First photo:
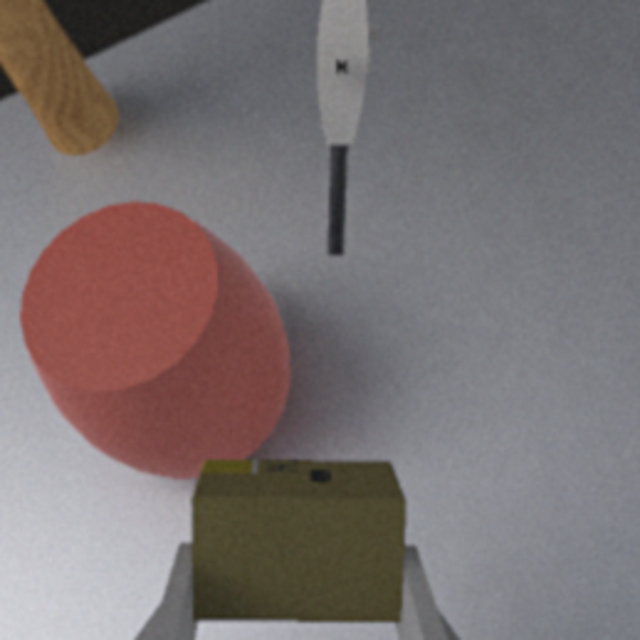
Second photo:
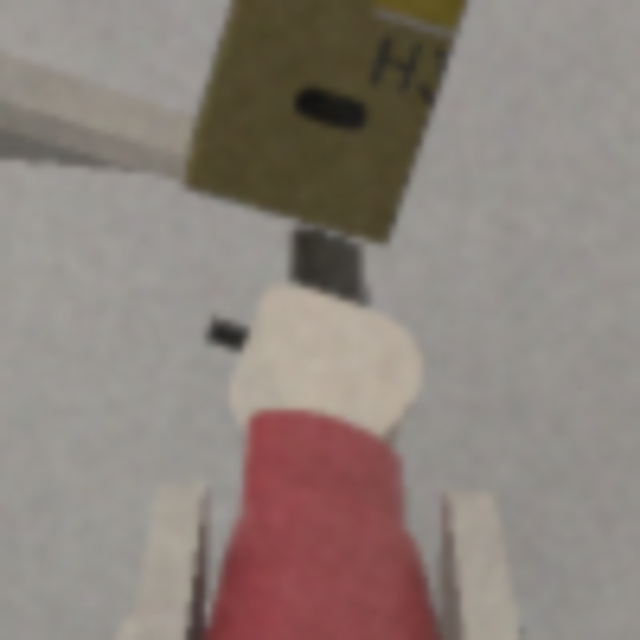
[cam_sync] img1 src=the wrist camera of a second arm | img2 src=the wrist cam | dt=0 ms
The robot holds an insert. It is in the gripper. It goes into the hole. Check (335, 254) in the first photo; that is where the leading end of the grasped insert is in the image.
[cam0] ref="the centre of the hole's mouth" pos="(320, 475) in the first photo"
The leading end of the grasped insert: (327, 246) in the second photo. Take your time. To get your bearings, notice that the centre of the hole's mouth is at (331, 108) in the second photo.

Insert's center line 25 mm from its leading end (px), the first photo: (343, 29)
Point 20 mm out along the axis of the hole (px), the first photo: (323, 319)
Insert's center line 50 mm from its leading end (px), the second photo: (323, 617)
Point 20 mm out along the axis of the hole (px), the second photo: (331, 191)
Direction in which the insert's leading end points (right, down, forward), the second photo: [0.00, -0.36, 0.93]
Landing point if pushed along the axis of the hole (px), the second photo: (327, 124)
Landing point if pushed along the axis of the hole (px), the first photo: (330, 475)

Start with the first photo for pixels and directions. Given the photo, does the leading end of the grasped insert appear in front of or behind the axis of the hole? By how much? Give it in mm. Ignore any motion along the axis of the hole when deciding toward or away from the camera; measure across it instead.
Behind, 0.1 mm

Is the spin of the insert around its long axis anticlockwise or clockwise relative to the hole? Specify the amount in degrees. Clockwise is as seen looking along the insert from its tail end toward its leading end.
Clockwise, 3°

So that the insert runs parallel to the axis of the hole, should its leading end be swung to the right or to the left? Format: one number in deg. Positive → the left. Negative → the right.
-1

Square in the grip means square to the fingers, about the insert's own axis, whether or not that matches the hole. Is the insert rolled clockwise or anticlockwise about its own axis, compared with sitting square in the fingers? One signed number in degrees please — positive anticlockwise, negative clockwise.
-18
